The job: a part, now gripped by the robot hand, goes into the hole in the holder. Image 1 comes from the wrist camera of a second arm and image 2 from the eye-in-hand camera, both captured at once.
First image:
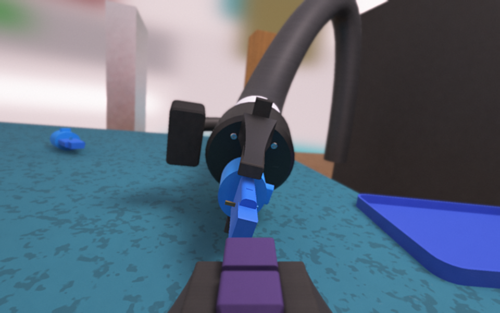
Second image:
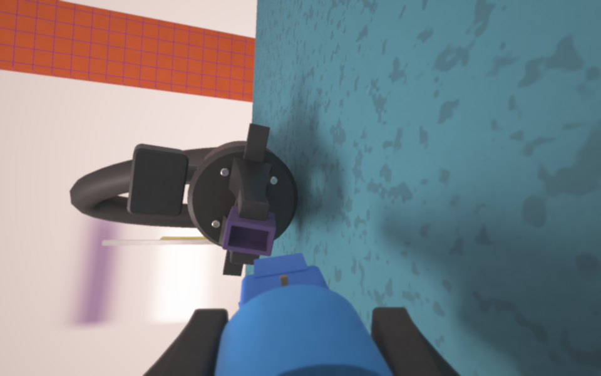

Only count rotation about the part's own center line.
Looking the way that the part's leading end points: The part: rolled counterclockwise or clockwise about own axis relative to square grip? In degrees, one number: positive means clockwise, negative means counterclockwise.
-5
